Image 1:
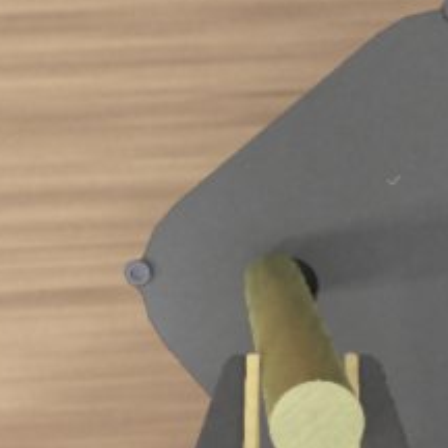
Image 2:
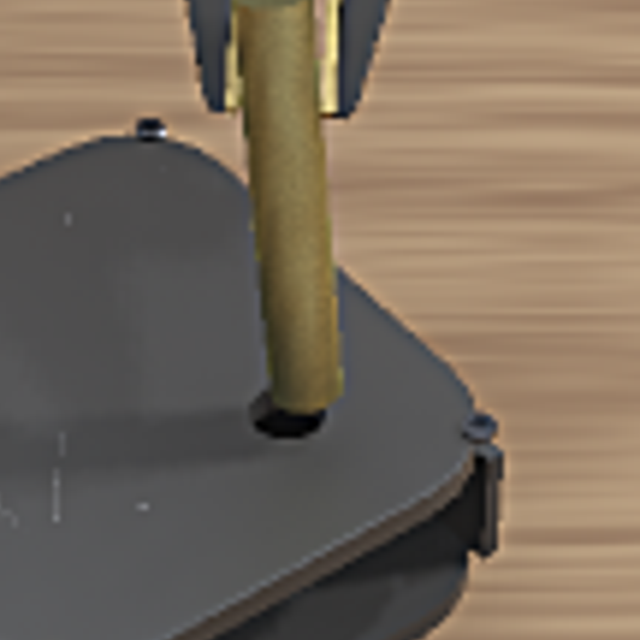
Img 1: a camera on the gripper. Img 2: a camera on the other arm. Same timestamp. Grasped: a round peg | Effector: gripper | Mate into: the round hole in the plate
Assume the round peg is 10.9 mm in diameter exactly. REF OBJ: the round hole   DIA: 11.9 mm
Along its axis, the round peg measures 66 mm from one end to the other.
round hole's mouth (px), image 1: (288, 288)
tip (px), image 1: (273, 282)
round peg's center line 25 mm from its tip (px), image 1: (285, 321)
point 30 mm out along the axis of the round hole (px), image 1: (293, 312)
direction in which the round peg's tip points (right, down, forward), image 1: [-0.11, -0.40, 0.91]
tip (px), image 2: (306, 389)
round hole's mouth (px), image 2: (287, 411)
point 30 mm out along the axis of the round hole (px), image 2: (284, 261)
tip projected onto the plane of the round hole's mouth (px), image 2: (307, 421)
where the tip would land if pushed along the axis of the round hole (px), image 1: (273, 277)
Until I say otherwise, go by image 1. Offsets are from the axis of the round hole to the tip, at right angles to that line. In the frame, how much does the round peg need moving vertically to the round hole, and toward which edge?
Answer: 2.0 mm, toward the bottom edge
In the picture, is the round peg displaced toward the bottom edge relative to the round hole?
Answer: No
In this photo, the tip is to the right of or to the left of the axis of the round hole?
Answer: left
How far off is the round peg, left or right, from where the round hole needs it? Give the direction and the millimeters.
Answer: 3.0 mm left
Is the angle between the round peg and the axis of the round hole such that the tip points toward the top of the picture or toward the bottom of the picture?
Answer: up
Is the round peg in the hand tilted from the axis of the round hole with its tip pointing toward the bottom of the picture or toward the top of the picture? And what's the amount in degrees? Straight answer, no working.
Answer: 7° up
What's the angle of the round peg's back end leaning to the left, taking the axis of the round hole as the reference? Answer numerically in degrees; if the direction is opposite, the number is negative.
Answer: -4
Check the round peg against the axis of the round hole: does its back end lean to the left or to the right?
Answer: right
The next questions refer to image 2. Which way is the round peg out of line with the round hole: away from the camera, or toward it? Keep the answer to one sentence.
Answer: It is out of line toward the camera.
